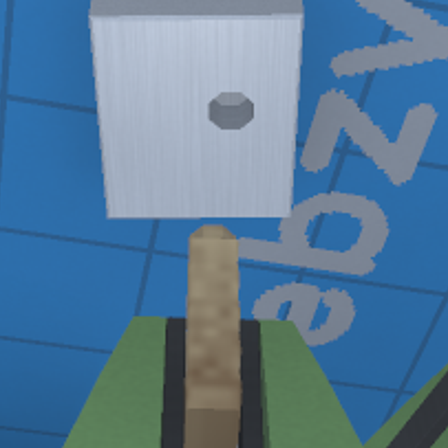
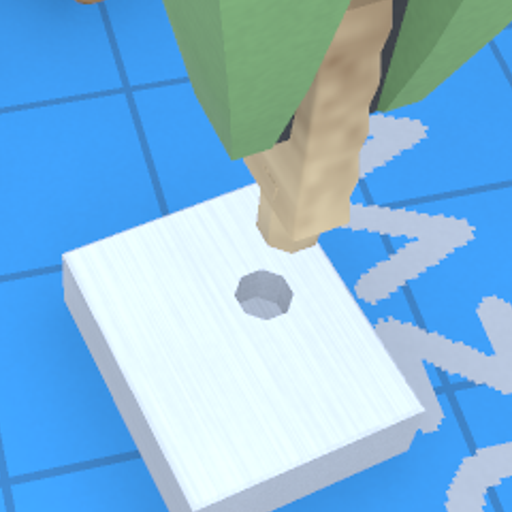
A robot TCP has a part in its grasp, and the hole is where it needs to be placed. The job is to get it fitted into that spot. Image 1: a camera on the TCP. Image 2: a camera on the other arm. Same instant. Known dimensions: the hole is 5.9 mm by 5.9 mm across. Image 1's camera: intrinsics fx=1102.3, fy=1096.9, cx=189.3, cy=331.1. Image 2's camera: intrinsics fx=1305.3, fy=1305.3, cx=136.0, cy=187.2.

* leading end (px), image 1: (212, 242)
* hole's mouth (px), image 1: (231, 111)
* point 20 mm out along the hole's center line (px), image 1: (232, 207)
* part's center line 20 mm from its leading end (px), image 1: (211, 357)
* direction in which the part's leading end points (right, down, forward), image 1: [0.02, -0.68, 0.73]
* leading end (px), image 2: (289, 227)
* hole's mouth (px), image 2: (264, 294)
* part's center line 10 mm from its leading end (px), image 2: (300, 158)
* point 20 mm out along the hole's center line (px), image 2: (286, 184)
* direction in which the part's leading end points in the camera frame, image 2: [0.00, 0.62, 0.78]
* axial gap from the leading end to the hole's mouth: 20.8 mm
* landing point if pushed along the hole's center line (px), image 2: (265, 339)
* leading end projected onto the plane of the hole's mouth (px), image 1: (212, 141)
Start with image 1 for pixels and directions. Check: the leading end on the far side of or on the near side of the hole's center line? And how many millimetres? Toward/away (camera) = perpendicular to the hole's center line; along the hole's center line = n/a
4.9 mm to the far side
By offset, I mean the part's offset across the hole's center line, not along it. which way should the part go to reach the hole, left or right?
right
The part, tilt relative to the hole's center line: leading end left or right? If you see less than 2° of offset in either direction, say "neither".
neither
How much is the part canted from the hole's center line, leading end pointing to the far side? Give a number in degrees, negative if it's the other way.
3
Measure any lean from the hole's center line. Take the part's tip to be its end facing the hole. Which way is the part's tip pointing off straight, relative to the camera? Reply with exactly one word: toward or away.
away
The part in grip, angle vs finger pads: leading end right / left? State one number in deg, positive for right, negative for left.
0
